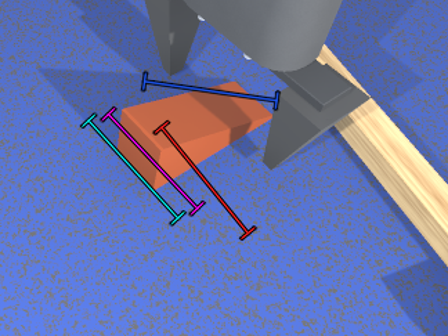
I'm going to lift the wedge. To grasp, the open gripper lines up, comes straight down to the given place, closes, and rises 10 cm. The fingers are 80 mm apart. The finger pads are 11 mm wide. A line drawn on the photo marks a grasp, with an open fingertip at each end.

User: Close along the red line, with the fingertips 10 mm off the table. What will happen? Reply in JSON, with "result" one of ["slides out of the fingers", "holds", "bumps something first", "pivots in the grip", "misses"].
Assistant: {"result": "bumps something first"}
